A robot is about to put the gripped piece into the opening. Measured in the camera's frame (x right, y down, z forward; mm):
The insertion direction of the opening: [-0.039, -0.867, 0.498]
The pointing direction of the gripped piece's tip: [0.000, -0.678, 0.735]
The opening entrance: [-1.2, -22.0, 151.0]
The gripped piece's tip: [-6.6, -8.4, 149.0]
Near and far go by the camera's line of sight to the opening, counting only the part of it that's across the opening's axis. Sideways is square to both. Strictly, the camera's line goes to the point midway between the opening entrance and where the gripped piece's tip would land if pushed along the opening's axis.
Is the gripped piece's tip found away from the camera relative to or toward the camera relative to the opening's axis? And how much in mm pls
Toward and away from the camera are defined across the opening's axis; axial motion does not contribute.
away, 5.1 mm
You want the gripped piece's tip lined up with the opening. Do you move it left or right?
right
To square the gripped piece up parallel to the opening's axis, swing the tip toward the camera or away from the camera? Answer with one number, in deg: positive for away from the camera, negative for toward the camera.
-17
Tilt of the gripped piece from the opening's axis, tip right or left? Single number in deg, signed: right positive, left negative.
2
